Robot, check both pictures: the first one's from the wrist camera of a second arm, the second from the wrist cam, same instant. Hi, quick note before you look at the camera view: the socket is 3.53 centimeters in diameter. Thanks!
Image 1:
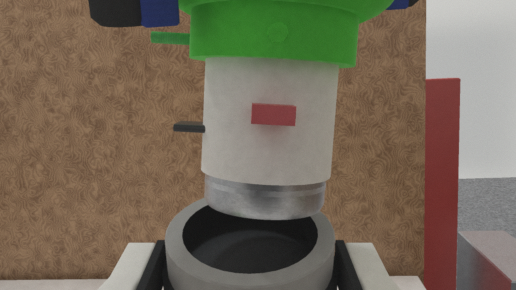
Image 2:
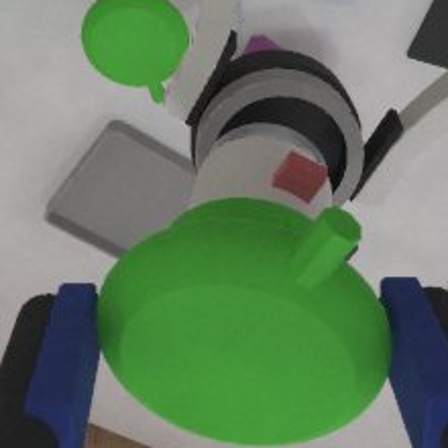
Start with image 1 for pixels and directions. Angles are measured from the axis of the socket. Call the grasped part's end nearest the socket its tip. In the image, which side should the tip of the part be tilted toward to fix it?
Right
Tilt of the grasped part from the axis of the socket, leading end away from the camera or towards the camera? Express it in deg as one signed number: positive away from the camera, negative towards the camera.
-15.8
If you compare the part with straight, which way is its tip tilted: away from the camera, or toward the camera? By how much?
Toward the camera, 15.8 degrees
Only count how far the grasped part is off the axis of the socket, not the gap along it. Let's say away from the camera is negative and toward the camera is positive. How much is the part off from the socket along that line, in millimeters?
-2.0 mm
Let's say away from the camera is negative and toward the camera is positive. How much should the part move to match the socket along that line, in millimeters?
+2.0 mm
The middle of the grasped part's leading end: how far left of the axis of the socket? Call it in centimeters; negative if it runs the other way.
-0.35
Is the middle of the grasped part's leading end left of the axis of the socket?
no
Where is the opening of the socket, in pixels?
(250,229)
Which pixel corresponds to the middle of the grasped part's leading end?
(263,203)
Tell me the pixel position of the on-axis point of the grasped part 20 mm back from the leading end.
(268,126)
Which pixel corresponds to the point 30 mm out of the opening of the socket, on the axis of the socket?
(249,122)
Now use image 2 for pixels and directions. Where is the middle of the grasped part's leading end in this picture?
(266,171)
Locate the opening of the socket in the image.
(279,159)
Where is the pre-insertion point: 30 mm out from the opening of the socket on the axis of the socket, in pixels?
(293,213)
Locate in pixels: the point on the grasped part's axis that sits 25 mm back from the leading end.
(255,237)
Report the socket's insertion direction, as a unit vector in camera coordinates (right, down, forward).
[0.01, -0.34, 0.94]
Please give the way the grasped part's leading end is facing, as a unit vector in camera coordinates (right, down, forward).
[0.18, -0.54, 0.82]
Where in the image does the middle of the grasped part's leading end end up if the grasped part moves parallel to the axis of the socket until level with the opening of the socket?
(264,160)
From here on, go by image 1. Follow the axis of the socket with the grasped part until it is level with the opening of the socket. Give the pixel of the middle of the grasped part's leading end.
(263,225)
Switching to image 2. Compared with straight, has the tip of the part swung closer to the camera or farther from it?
closer
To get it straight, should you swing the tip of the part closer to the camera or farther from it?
farther
